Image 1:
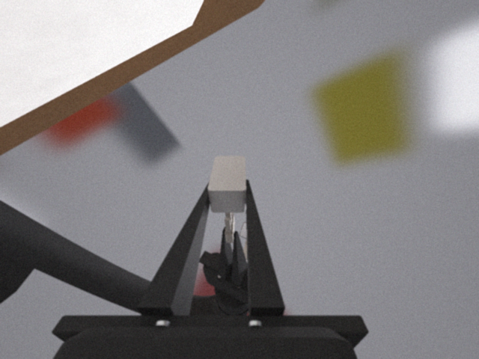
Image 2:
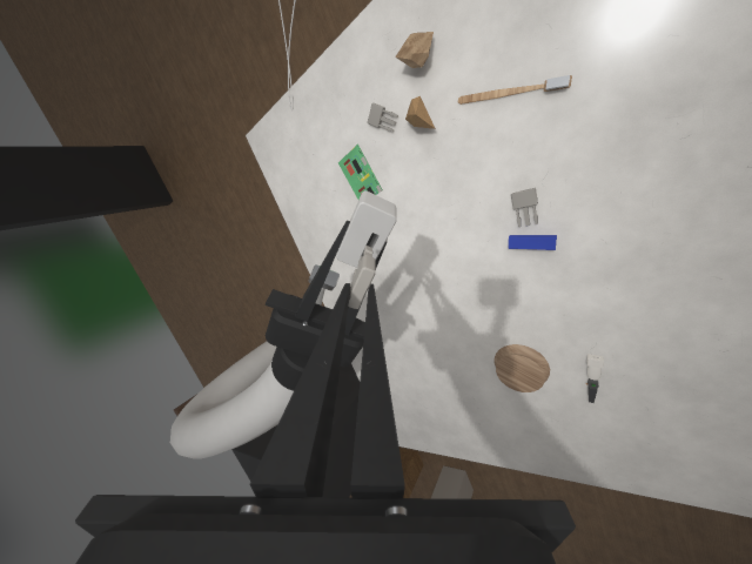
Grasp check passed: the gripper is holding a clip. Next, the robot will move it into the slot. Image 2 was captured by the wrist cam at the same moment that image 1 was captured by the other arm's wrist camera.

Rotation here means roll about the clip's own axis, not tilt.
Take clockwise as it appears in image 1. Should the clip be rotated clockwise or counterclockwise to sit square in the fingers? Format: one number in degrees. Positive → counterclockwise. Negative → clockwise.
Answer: -23.2

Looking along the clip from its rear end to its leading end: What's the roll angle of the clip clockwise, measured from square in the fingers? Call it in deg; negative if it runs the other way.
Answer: 23.2

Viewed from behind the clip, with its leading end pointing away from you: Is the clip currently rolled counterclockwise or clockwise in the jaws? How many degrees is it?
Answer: 23.2° clockwise

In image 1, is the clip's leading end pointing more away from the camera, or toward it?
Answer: Toward

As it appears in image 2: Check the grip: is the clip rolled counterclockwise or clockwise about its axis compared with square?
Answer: Clockwise

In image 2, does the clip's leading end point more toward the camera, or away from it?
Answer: Away
